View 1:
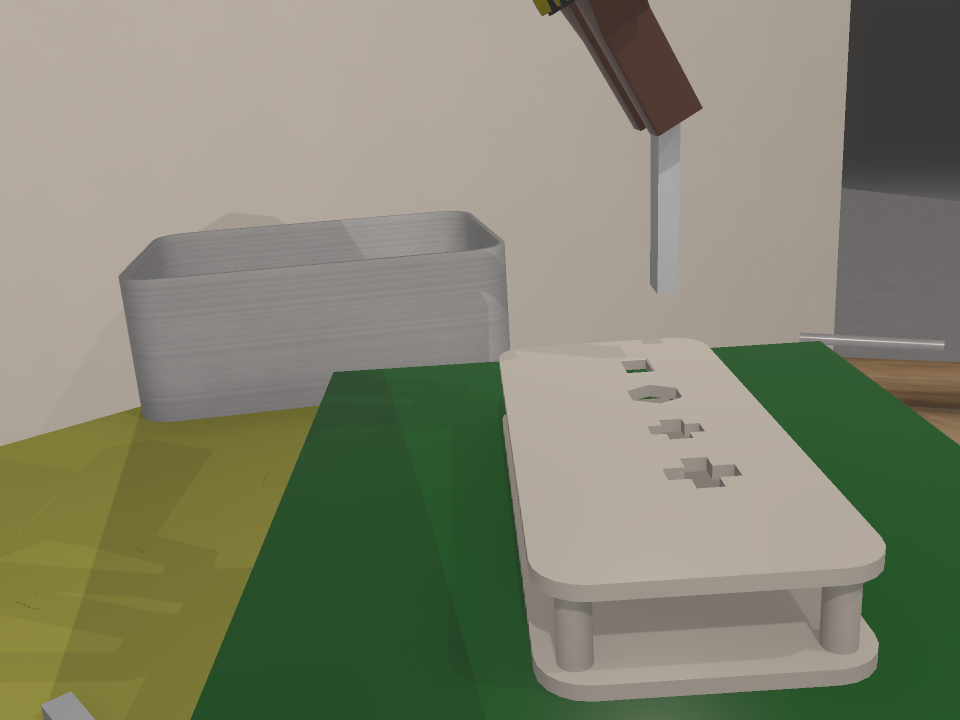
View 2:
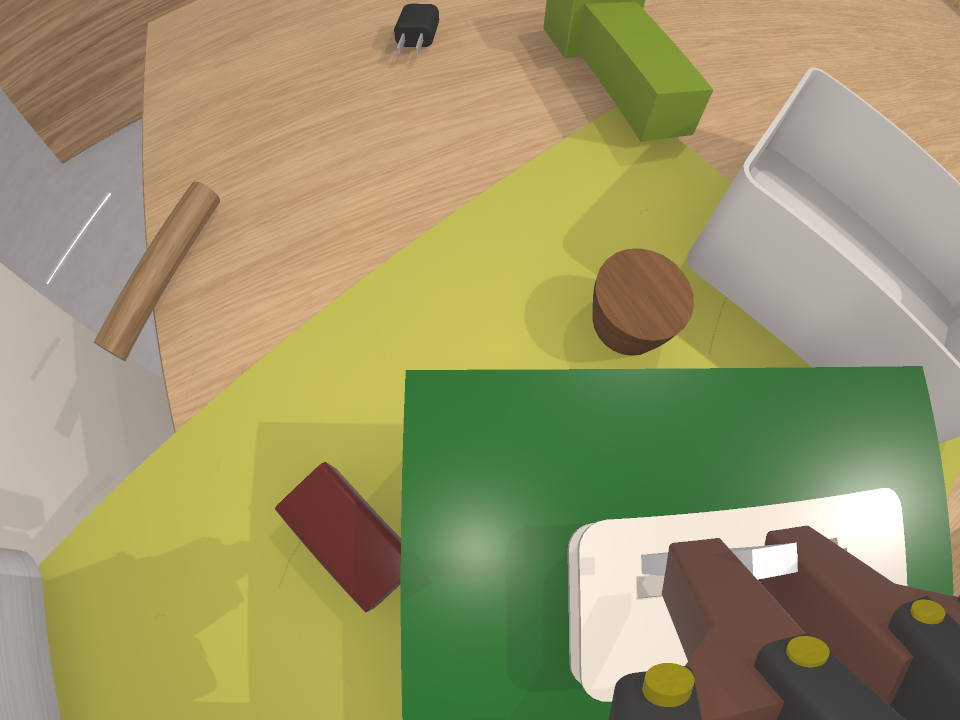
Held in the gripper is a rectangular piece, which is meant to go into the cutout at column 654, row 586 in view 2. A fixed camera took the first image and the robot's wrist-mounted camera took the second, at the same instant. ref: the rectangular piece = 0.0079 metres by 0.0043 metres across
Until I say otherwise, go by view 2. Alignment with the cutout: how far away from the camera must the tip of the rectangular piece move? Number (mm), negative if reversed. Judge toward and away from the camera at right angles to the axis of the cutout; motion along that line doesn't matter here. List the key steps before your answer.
View 2: tip at [658, 562], cutout at [654, 586]
View 1: tip at [663, 288], cutout at [637, 365]
Let g be the gap along the axis, d the offset away from view 2's camera, and s the offset downward in view 2
s ≈ -5.6 mm
In view 2 it looks -0.3 mm out along the axis: 0.33 g + 0.94 d + 0.06 s = -0.3
In view 1 it looks 16.0 mm out along the axis: 0.95 g - 0.3 d + 0.01 s = 16.0
Solving: g = 15.2 mm, d = -5.3 mm
Answer: 5.3
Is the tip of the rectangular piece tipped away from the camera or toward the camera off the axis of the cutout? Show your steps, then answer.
If it were straight, the rectangular piece would be seen about 20° from end-on
It's seen about 22° from end-on
Its rear end leans 22 - 20 = 2° away from the camera, so its tip points toward the camera
Answer: Toward
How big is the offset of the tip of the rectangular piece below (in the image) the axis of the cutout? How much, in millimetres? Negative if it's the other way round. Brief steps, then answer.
Tip at [658, 562], cutout at [654, 586]
Gap along the axis ≈ 15.1 mm
Pushed straight in, it lands at [637, 561]
Its miss has a component of 22.6 px up in the image
Scale that way ≈ 4.01 px/mm
Offset = 22.6 / 4.01 = 5.6 mm
Answer: -5.6
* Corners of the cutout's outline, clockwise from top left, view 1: [620, 359], [645, 358], [653, 370], [627, 372]
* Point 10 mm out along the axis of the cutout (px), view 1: [636, 319]
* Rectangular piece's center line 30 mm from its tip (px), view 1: [665, 143]
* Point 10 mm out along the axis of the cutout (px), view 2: [668, 588]
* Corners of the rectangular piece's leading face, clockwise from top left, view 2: [641, 554], [674, 551], [675, 570], [641, 574]
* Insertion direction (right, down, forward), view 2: [-0.01, 0.35, 0.94]
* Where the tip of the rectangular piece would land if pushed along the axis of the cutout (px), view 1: [664, 357]
